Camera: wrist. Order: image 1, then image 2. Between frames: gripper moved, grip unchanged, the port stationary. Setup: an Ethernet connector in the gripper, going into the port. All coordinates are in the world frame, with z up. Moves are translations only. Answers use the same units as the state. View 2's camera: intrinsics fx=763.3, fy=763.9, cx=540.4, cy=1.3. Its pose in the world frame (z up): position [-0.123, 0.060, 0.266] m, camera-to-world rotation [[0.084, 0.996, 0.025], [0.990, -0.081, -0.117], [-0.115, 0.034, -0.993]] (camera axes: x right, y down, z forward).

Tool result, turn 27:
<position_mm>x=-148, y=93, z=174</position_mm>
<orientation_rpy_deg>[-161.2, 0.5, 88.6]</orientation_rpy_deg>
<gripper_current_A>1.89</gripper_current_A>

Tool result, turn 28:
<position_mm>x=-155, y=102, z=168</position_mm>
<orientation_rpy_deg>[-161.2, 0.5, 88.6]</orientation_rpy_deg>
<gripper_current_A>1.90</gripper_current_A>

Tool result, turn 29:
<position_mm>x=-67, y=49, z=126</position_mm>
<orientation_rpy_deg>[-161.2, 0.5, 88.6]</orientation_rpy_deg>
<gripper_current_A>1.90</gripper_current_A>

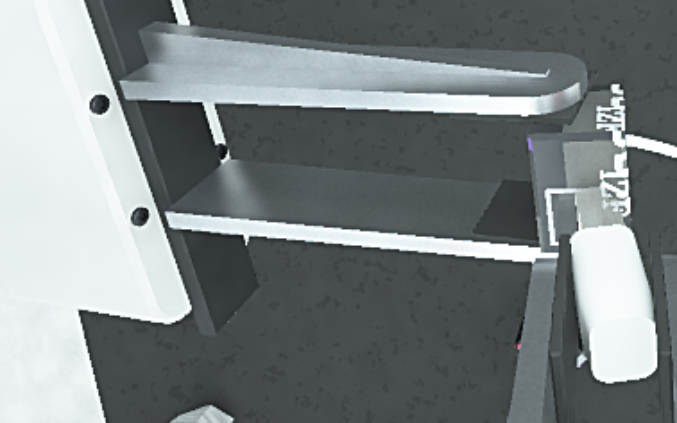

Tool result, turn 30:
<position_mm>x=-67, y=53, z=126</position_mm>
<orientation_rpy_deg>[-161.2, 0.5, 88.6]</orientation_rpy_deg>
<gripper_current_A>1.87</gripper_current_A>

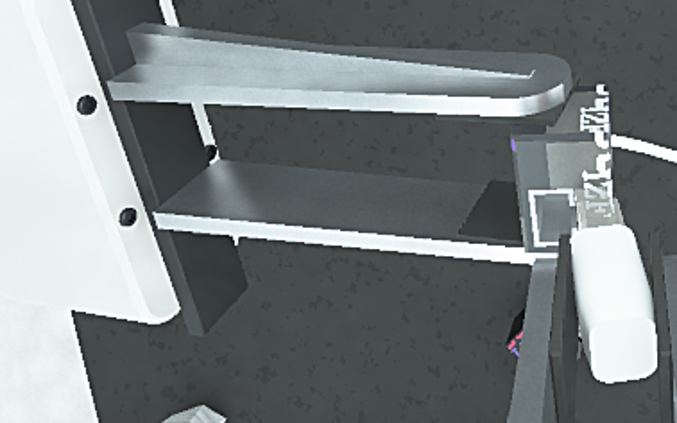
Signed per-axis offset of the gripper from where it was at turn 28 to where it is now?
x=88, y=-49, z=-42
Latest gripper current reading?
1.87 A
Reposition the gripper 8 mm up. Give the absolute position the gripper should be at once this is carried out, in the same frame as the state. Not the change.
x=-67, y=53, z=134
